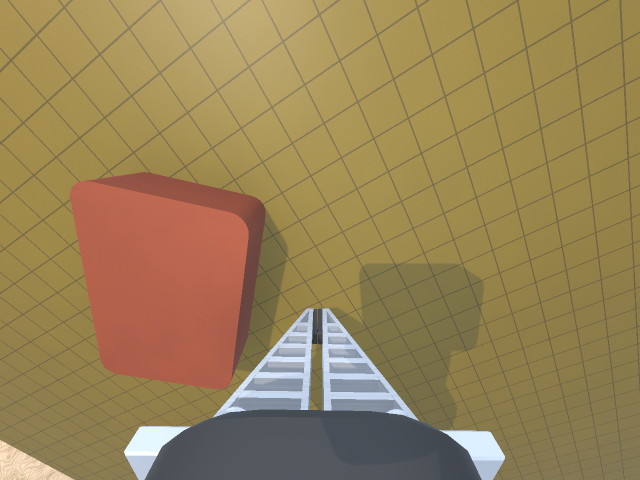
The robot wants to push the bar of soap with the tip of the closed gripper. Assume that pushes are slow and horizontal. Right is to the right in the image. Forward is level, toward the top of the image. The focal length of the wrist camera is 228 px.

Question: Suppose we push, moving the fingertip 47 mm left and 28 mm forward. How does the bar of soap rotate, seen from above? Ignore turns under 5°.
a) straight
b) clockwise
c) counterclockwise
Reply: c

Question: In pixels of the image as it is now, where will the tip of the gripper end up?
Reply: [210, 262]
